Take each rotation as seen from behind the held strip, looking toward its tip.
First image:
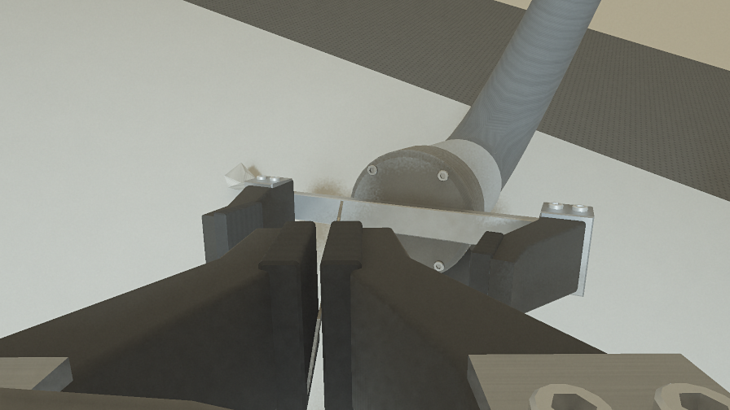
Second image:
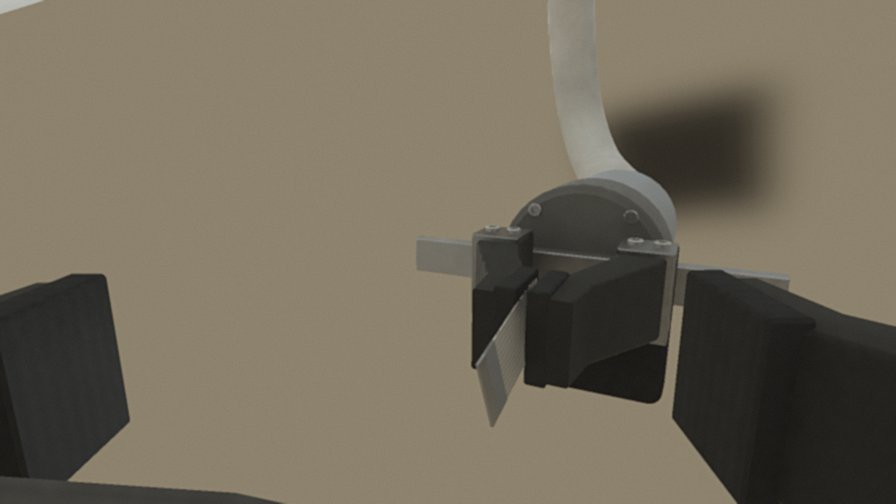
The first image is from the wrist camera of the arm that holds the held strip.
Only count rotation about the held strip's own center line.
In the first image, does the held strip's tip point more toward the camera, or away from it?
away
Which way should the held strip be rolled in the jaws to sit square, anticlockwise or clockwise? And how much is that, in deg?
10 degrees anticlockwise
